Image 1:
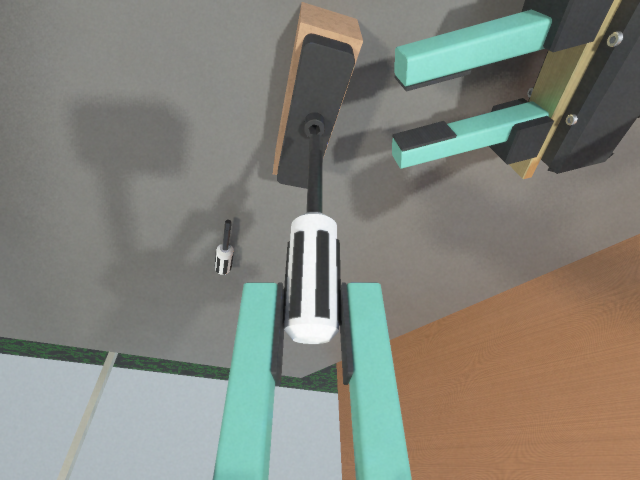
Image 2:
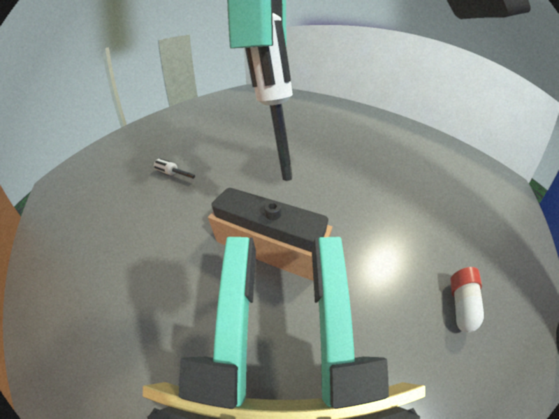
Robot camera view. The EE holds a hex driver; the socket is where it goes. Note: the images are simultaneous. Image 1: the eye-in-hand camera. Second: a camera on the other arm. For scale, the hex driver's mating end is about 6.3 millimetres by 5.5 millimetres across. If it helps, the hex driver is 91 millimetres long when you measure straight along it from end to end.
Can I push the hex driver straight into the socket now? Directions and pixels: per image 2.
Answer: No. Swing the hex driver's back end 7° right and 3° towards the camera, pivoting on its tip. Roll it 14° clockwise, as seen from its back end. Shift the hex driver 10.0 mm left and 2.8 mm away from the camera. Then push it straight in.
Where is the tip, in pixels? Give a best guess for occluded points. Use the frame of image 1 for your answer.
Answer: (316, 138)
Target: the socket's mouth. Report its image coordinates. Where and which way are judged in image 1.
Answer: (314, 129)
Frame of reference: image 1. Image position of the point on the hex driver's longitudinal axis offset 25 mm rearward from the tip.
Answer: (315, 179)
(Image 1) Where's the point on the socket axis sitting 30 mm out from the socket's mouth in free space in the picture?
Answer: (314, 164)
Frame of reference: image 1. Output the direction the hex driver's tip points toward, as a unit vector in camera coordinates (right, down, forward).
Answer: [0.02, -0.87, 0.49]
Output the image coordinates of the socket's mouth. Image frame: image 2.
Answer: (272, 206)
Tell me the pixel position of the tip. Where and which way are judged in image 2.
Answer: (287, 178)
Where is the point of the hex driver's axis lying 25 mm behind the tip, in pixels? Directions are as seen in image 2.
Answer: (281, 139)
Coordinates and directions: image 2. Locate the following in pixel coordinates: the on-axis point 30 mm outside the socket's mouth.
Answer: (270, 168)
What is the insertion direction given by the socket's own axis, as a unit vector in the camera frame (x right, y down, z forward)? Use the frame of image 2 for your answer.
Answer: [0.01, 0.73, 0.68]
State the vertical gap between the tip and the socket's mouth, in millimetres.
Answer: 24.0
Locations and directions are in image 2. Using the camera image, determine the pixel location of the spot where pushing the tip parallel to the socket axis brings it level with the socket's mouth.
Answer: (287, 208)
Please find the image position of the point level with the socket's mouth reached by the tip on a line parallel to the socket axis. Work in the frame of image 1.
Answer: (315, 111)
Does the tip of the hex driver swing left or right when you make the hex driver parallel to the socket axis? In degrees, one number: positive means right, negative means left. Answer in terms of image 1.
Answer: -1
